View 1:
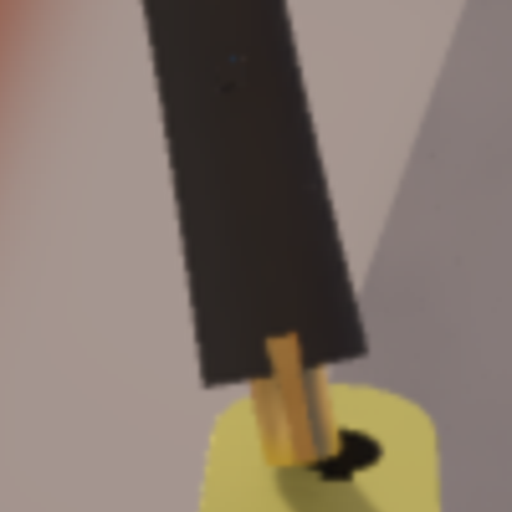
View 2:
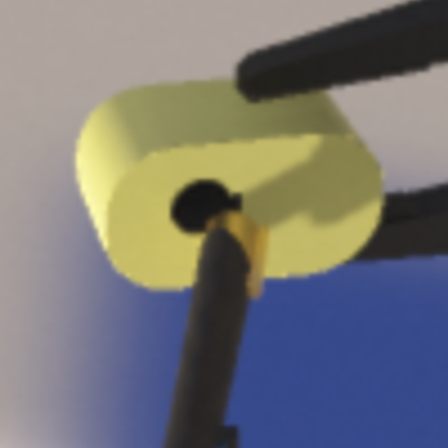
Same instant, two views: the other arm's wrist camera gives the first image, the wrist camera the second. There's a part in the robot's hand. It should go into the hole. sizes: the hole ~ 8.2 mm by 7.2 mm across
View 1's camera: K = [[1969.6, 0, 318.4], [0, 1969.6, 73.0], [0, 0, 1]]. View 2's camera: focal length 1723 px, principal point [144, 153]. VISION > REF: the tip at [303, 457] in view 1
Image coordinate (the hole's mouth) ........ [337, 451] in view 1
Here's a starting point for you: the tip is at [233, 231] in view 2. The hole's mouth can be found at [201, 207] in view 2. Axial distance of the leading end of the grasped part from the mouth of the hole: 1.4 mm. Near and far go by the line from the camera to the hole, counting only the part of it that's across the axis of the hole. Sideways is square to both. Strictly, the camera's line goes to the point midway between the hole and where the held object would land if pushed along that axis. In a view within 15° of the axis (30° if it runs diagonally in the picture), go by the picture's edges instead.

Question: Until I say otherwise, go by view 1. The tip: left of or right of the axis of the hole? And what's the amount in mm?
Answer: 2.8 mm left
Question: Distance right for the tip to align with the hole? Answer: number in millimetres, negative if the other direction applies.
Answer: 2.8
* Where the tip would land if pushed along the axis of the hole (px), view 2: [230, 225]
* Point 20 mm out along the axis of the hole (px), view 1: [339, 229]
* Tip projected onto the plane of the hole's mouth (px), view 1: [303, 472]
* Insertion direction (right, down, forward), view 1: [0.00, 0.94, 0.34]
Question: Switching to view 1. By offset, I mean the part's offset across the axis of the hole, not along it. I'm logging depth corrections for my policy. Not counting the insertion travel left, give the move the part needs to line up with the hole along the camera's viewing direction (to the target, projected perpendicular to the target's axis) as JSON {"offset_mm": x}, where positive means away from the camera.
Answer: {"offset_mm": 3.4}
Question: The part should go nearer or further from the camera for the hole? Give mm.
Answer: Further, 3.4 mm.
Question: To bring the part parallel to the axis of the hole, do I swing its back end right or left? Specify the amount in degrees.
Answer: 11.4 degrees right
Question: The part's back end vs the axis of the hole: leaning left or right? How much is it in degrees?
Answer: 11.4 degrees left
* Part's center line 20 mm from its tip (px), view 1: [255, 214]
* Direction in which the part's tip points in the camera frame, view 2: [0.17, -0.63, 0.75]
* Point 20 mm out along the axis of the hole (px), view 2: [250, 301]
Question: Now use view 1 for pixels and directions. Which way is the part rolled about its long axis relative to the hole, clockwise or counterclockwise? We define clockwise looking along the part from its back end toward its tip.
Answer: Counterclockwise
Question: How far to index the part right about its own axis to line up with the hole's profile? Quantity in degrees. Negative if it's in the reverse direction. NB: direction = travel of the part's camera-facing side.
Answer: -8.3
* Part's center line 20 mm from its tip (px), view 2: [209, 357]
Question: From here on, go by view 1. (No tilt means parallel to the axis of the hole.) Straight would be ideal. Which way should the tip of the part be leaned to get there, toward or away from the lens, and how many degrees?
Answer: Away from the lens, 22.9°
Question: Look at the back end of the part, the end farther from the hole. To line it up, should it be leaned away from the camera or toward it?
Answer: Toward it
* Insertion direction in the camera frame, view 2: [-0.22, -0.46, 0.86]
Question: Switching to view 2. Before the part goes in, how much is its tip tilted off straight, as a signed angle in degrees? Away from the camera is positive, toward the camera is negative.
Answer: -1.5°
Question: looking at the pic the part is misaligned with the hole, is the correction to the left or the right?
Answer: to the left
